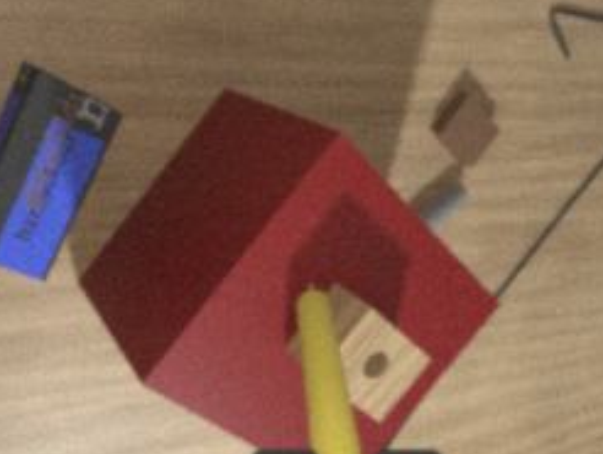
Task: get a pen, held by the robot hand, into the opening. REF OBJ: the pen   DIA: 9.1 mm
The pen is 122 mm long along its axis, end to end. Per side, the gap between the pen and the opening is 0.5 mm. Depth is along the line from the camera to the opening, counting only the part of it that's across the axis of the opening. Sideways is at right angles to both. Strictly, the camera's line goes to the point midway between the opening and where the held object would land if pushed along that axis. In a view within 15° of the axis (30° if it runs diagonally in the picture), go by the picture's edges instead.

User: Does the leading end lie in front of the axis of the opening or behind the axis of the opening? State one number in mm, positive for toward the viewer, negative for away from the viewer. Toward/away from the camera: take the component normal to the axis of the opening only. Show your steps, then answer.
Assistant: Leading end at (310, 286), opening at (376, 365)
Gap along the axis ≈ 8.0 mm
Pushed straight in, it lands at (297, 275)
Its miss has a component of 116.7 px toward the viewer
Scale that way ≈ 2.39 px/mm
Offset = 116.7 / 2.39 = 48.8 mm
Answer: 48.8
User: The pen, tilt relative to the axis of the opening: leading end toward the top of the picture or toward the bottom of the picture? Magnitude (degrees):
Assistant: Up, 17°
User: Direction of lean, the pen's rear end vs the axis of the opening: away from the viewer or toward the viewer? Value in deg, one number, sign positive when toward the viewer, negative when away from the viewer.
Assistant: 20
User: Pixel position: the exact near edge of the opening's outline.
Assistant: (367, 358)
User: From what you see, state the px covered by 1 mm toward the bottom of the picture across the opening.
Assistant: 3.0
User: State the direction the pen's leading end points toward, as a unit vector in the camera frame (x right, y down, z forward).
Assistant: [0.00, -0.45, 0.89]
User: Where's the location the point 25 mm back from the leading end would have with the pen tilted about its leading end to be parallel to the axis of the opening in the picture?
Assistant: (358, 321)
